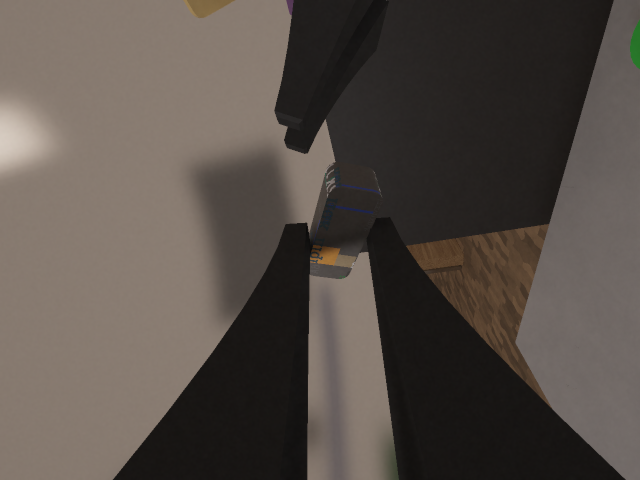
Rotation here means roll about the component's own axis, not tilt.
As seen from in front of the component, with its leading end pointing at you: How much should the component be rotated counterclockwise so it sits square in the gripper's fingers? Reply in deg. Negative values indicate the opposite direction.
-18
